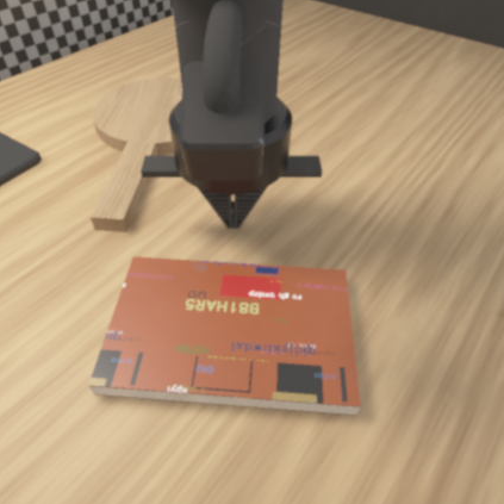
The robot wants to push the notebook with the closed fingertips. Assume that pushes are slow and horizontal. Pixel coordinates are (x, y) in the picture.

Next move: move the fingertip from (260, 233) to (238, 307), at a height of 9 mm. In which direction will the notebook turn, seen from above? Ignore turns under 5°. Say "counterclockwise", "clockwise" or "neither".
neither
